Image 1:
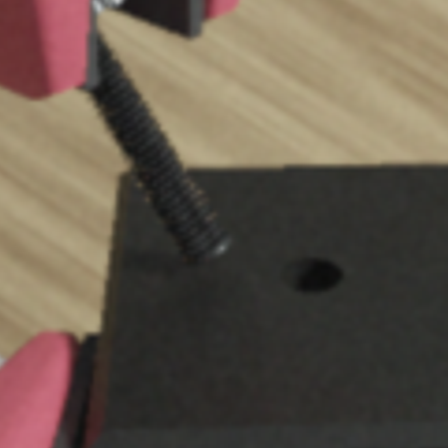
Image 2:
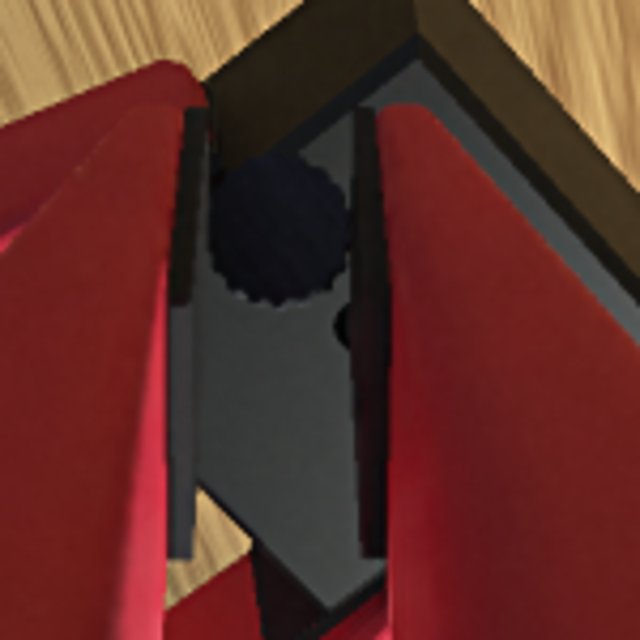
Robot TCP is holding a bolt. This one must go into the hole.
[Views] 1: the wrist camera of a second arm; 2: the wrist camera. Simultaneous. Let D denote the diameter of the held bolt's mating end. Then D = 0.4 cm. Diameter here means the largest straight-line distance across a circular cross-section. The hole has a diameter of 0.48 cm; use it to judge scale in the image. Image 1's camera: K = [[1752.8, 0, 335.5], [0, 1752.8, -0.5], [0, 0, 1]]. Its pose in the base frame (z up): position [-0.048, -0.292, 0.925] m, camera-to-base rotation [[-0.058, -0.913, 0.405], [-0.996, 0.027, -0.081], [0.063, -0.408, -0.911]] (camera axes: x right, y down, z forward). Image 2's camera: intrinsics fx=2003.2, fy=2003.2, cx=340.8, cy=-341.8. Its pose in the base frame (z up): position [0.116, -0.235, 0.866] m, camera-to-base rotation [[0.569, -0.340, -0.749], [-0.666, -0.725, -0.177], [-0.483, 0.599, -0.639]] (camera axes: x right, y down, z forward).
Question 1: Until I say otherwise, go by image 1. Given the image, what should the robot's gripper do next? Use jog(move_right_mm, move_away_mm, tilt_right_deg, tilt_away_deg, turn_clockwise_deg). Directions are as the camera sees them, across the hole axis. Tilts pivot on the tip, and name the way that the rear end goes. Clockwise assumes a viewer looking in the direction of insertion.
jog(7.6, -0.8, 30, -19, 0)
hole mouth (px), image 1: (311, 275)
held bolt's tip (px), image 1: (209, 253)
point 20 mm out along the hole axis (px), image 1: (311, 30)
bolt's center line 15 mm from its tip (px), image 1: (105, 81)
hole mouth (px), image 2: (364, 326)
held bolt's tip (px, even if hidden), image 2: (309, 261)
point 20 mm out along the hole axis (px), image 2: (376, 488)
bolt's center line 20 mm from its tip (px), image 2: (281, 233)
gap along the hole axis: 0.0015 m
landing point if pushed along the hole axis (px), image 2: (309, 251)
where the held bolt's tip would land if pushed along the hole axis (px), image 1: (209, 271)
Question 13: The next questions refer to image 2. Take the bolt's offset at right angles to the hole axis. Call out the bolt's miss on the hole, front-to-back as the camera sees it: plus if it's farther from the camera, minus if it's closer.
-6.5 mm
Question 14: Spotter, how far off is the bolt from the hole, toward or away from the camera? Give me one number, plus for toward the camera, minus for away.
+6.5 mm
